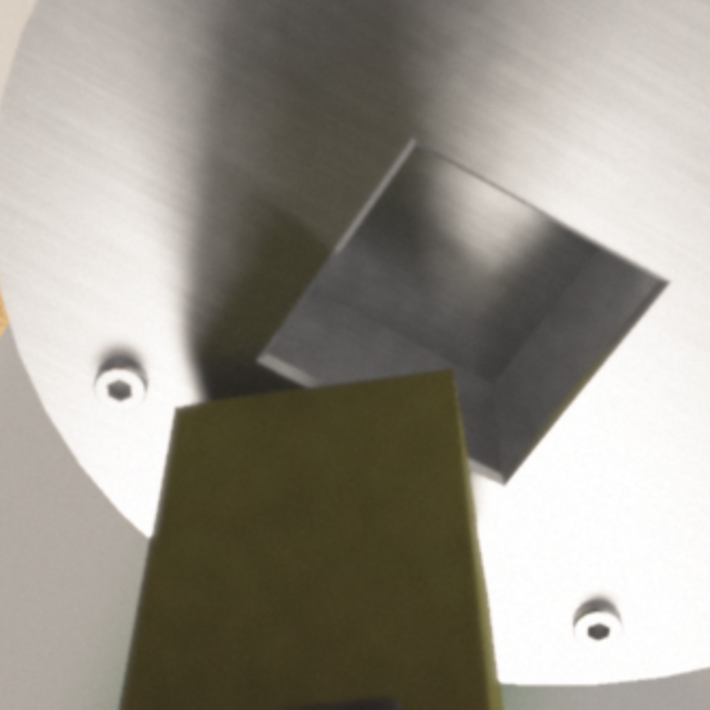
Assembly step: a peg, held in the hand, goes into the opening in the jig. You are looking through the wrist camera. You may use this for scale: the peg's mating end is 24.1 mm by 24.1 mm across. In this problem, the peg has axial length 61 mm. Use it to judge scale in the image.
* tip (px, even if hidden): (335, 498)
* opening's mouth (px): (461, 321)
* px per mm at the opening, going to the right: 11.7
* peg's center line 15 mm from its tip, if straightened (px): (328, 632)

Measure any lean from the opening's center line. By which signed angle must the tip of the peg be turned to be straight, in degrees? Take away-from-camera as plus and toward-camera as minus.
-2.3°

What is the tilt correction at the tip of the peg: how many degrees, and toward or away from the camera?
2.3° toward the camera
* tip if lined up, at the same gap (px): (462, 341)

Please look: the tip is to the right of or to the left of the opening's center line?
left

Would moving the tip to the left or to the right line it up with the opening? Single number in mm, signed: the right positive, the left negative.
+11
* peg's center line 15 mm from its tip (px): (333, 626)

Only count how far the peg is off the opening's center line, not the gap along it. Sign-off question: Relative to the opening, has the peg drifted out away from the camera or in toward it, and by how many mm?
Out away from the camera, 17 mm

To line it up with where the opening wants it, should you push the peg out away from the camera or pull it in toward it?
Pull in
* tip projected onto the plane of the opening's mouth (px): (336, 476)
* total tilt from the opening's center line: 2.7°
